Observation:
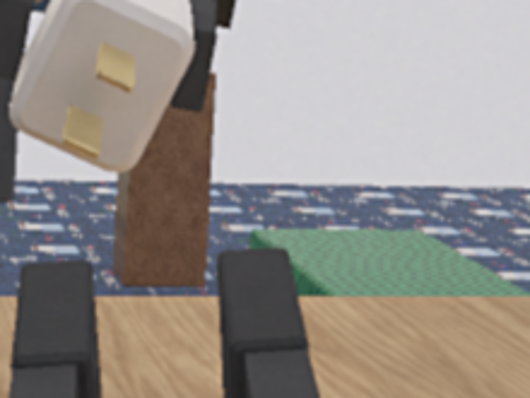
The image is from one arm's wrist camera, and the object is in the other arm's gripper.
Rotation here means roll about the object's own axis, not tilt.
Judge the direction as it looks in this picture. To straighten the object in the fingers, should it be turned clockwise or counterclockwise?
Counterclockwise
